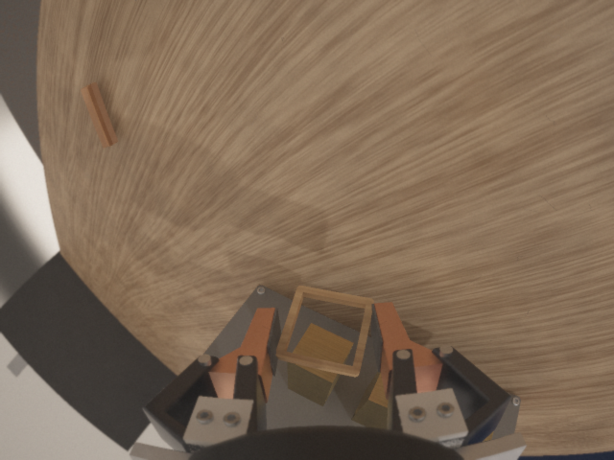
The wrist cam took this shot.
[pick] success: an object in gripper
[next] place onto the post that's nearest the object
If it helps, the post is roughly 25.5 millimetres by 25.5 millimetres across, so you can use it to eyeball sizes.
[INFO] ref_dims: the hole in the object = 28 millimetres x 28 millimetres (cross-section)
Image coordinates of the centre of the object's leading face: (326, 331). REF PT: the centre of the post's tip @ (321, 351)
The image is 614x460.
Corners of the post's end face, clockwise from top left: (311, 322), (353, 343), (332, 383), (287, 360)
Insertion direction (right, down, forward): [-0.05, 0.71, 0.71]
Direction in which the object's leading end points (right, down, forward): [0.09, 0.64, 0.77]
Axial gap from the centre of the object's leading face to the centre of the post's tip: 32.8 mm
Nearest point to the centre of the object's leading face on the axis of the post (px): (327, 321)
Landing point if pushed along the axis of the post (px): (320, 359)
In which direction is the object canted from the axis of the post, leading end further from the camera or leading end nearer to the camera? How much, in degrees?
6.7 degrees further
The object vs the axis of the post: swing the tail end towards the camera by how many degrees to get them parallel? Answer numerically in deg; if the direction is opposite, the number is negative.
-6.7
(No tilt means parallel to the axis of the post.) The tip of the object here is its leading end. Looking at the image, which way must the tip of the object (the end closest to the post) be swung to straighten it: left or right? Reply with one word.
left
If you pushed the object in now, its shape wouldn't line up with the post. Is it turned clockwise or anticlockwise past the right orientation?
It's turned anticlockwise past it.
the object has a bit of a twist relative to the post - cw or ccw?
ccw
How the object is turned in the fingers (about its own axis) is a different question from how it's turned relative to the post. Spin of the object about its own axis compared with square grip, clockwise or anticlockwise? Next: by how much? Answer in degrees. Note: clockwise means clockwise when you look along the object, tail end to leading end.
15.4 degrees clockwise
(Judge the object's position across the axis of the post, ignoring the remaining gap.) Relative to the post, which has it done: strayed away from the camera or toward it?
toward
